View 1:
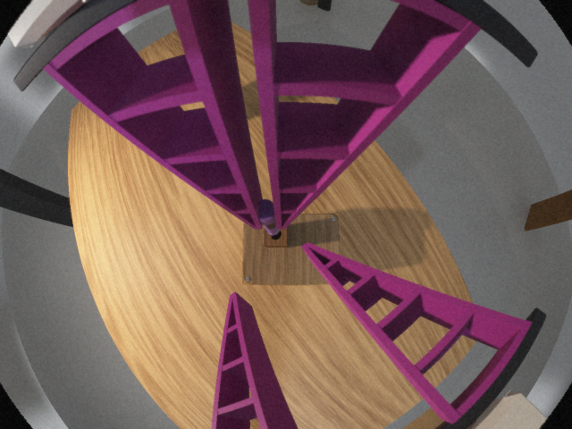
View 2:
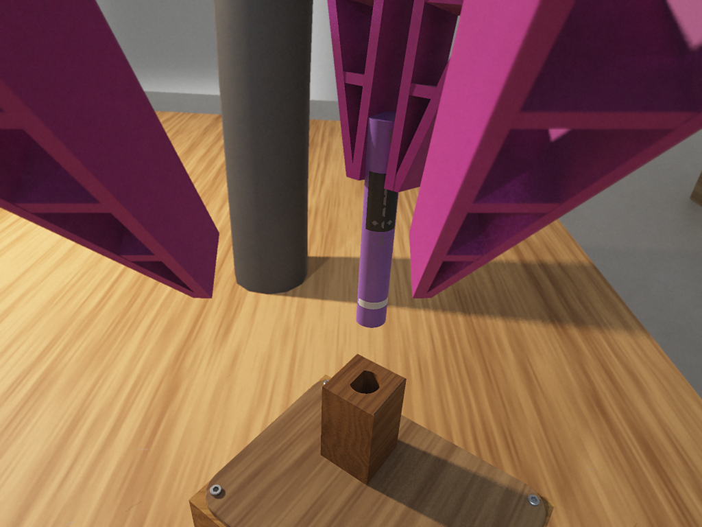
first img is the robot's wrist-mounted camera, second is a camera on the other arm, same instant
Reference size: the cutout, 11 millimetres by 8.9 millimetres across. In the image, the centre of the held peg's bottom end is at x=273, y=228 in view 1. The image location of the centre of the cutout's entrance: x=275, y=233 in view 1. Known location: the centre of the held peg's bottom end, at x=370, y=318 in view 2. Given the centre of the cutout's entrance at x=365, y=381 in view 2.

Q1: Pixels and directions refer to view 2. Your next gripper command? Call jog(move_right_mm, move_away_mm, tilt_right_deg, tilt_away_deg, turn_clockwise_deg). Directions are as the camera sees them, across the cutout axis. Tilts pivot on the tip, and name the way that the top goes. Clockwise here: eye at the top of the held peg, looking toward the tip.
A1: jog(0.0, -0.4, 0, 0, 0)
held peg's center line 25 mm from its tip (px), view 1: x=270, y=223
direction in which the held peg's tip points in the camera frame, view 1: [0.00, 0.21, 0.98]
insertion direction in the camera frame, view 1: [0.00, 0.21, 0.98]
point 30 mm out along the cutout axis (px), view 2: x=371, y=311
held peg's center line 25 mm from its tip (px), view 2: x=376, y=249
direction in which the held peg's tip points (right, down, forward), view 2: [-0.04, 0.85, 0.52]
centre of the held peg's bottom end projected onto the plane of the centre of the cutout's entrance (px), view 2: x=365, y=381
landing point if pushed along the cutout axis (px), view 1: x=275, y=233
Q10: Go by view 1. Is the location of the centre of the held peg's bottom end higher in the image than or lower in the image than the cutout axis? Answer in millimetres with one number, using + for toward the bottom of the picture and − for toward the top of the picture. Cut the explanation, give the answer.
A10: -0.3
